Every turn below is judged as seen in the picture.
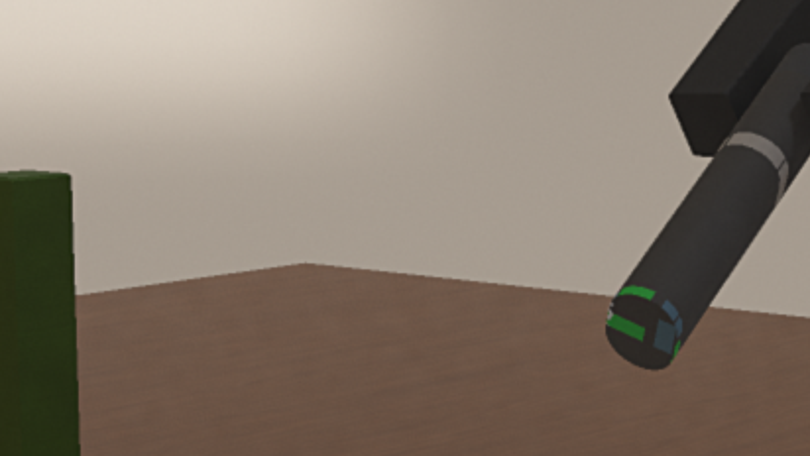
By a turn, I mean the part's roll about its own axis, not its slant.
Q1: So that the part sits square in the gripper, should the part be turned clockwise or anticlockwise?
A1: Anticlockwise
